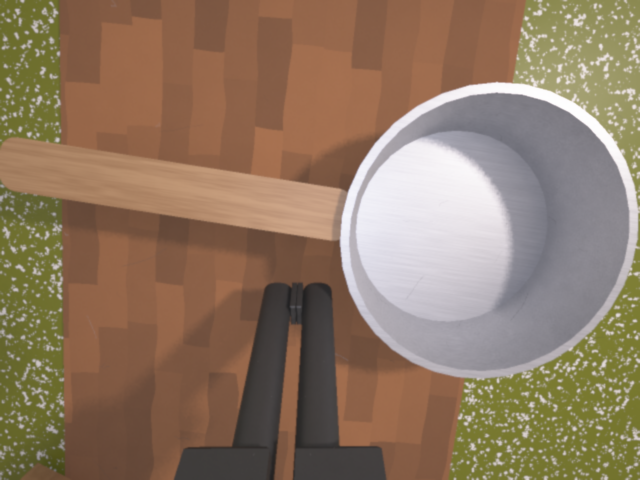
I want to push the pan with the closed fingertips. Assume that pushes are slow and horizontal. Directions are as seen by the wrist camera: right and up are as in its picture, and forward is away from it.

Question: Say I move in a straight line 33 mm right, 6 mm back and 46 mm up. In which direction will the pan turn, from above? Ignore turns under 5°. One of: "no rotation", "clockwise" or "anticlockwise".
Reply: clockwise
